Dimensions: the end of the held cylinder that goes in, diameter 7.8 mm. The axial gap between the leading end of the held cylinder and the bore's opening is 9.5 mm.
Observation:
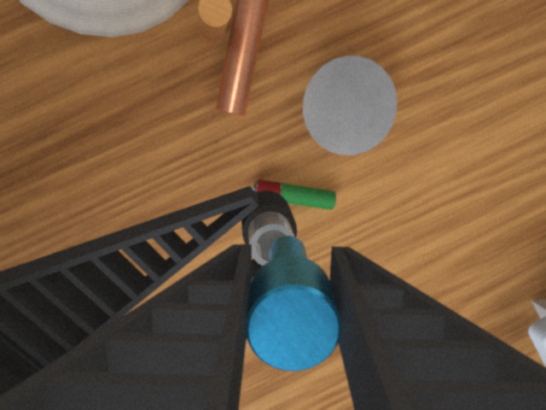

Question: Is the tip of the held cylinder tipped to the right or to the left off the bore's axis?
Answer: Right
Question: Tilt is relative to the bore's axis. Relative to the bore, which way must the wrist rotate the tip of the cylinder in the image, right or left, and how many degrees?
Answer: Left, 4 degrees
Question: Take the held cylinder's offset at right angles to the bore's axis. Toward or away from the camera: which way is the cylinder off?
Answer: Toward the camera
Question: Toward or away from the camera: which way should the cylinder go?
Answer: Away from the camera
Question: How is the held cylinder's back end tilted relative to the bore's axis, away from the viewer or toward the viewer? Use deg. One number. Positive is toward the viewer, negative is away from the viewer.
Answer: 4
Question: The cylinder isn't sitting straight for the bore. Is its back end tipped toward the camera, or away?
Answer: Toward
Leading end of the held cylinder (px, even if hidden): (287, 251)
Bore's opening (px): (273, 246)
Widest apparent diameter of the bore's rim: 34 px
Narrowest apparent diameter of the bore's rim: 31 px
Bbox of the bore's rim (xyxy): [256, 230, 290, 261]
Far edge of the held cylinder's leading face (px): (290, 263)
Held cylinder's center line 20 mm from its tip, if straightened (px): (300, 295)
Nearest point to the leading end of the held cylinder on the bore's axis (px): (276, 262)
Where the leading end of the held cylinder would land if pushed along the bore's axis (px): (282, 235)
